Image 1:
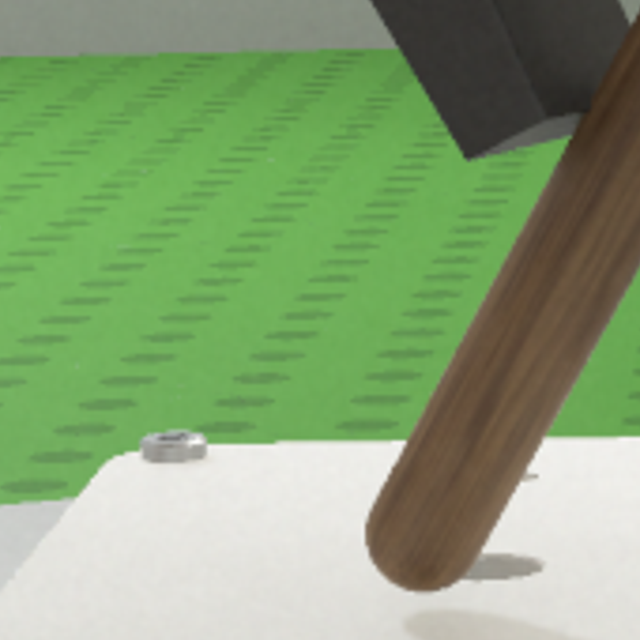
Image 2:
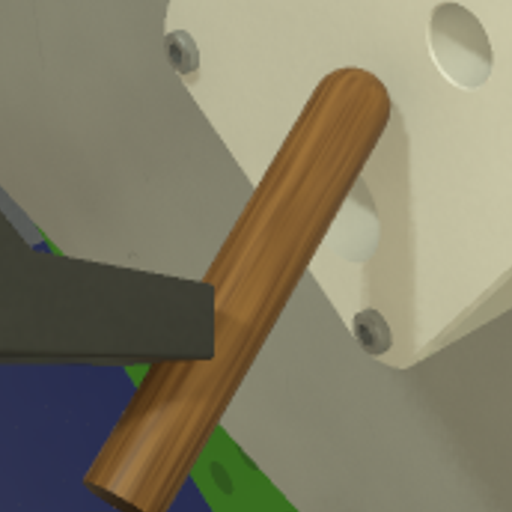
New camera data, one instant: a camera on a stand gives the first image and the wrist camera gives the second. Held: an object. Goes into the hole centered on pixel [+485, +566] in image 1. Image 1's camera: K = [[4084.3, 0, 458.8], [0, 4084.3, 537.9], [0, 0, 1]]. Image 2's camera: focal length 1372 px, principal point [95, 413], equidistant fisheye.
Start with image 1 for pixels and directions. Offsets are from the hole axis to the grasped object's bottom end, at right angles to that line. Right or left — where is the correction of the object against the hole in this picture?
Right
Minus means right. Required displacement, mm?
-6 mm
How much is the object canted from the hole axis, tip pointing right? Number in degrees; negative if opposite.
-28
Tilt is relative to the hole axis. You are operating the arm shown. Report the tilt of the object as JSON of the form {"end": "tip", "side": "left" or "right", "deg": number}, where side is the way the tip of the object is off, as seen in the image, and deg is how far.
{"end": "tip", "side": "left", "deg": 28}
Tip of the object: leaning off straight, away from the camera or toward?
Away
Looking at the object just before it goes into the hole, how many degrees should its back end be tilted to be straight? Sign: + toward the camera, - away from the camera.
-16°
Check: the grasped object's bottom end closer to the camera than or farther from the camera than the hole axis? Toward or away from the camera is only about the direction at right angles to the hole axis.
Closer
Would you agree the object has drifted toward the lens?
Yes
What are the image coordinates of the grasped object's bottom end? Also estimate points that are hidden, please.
[398, 579]
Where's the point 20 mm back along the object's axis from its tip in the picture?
[540, 321]
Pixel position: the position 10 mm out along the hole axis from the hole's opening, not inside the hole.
[480, 417]
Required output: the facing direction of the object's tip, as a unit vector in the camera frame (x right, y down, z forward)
[-0.44, 0.79, 0.42]
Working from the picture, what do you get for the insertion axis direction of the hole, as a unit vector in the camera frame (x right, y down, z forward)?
[0.03, 0.98, 0.21]
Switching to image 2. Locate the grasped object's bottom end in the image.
[368, 77]
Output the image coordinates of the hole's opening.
[458, 46]
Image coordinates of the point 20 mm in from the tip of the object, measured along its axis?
[268, 249]
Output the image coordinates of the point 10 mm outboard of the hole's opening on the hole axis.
[374, 81]
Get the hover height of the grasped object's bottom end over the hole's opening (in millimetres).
2
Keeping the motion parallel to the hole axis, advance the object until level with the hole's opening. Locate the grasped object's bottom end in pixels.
[381, 71]
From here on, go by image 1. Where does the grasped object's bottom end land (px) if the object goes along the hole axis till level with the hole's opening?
[399, 605]
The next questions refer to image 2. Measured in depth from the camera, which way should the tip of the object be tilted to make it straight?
Away from the camera
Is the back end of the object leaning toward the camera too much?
No
